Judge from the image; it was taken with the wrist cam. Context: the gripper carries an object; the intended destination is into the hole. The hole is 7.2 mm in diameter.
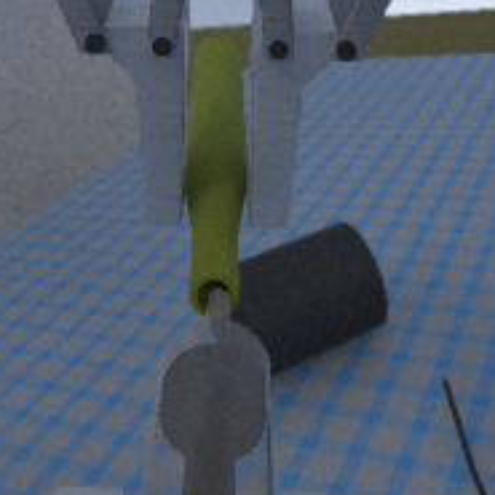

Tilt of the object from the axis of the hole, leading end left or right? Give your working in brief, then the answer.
Leading end at (218, 298)
30 mm back along its center line: (212, 419)
If it were straight, that would be at (217, 414)
The difference has a component of 5.2 px left
At about 5.92 px/mm, that's 5.2 / 5.92 = 0.9 mm
Its back end leans asin(0.9 / 30) = 2° that way, so its leading end points right
=> Right
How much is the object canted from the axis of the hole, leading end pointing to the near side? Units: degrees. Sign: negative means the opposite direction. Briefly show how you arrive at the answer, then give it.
If it were straight, the object would be seen about 35° from end-on
It's seen about 37° from end-on
Its back end leans 37 - 35 = 2° to the far side, so its leading end points to the near side
=> 2
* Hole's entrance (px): (214, 295)
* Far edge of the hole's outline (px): (213, 311)
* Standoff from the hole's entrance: 1.7 mm
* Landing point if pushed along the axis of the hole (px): (218, 292)
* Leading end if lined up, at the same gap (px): (213, 301)
